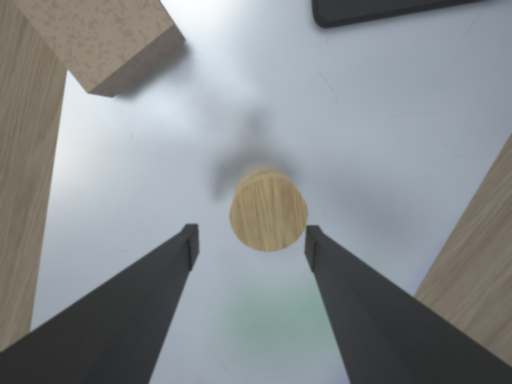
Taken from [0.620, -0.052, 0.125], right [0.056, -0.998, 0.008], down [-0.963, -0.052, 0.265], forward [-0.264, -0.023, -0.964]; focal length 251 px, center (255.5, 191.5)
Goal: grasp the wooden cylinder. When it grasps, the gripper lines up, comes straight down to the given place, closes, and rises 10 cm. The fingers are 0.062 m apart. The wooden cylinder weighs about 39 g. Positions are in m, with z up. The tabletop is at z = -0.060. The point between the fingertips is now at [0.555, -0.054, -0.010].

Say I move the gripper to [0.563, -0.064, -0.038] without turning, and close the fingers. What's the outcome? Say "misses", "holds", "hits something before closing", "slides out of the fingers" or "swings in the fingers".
holds

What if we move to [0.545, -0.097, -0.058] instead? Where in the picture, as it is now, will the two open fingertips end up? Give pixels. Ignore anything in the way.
[267, 225] and [346, 226]

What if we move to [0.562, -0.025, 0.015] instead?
[126, 245] and [256, 246]

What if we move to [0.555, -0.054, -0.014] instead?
[200, 235] and [303, 236]

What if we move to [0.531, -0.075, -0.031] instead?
[235, 258] and [324, 259]
